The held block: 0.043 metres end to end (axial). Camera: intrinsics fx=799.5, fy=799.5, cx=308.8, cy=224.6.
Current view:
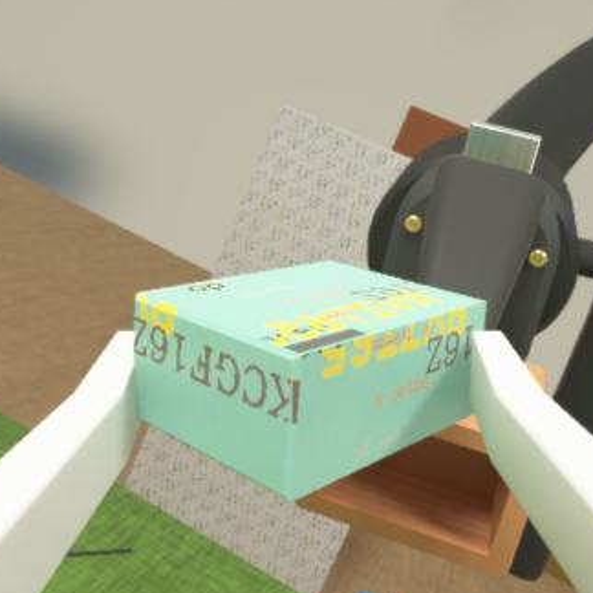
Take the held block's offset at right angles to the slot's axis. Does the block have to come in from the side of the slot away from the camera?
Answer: No

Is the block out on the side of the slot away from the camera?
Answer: No

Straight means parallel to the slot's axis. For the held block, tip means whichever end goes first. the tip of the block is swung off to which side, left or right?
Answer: right

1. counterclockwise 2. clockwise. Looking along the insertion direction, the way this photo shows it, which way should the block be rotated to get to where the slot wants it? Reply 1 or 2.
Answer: 2

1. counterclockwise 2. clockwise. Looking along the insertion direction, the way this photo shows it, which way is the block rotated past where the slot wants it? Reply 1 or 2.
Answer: 1

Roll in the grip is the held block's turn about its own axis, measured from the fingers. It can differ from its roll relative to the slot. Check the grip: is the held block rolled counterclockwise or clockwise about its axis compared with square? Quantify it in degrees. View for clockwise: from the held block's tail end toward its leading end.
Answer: 6 deg clockwise

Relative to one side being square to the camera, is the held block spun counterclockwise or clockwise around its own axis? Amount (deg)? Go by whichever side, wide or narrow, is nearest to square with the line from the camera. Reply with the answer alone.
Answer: 28 deg clockwise
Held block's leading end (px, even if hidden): (399, 331)
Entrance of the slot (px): (412, 480)
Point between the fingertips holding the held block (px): (309, 364)
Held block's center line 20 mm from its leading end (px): (320, 354)
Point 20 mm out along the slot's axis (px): (395, 548)
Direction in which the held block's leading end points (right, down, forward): [0.67, -0.08, 0.74]
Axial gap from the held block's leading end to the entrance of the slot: 8.1 mm
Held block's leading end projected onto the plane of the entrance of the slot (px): (407, 313)
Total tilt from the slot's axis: 28 deg
